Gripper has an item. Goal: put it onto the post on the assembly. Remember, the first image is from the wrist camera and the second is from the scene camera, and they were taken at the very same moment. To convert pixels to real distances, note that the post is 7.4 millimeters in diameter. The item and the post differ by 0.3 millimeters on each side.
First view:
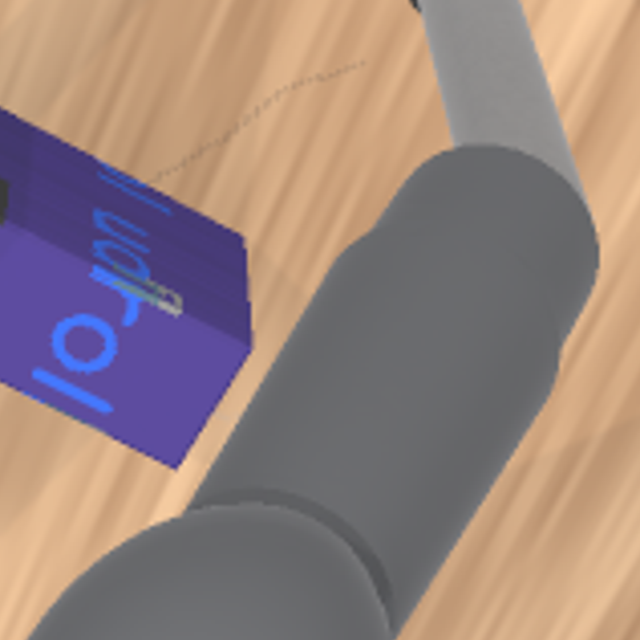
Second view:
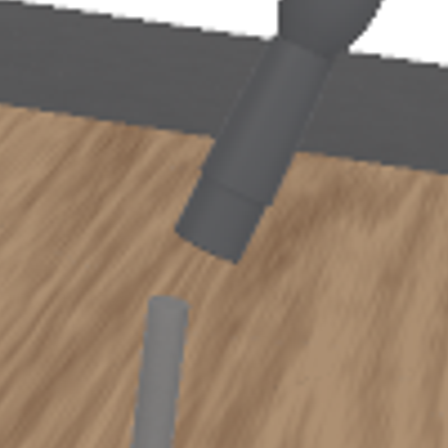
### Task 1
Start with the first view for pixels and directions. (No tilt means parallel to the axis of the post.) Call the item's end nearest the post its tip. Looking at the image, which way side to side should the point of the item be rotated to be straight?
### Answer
Left

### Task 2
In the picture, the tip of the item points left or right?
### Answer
right

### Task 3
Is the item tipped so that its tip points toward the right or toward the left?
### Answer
Its tip points toward the right.

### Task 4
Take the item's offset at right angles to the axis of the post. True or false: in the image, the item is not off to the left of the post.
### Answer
False

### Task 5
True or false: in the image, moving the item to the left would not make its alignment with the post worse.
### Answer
False

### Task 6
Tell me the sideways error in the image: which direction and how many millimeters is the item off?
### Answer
Left, 2.6 mm

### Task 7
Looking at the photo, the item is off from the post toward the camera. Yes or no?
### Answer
Yes

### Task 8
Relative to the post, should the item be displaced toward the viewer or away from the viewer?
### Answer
Away from the viewer

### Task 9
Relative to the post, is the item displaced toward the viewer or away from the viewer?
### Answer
Toward the viewer
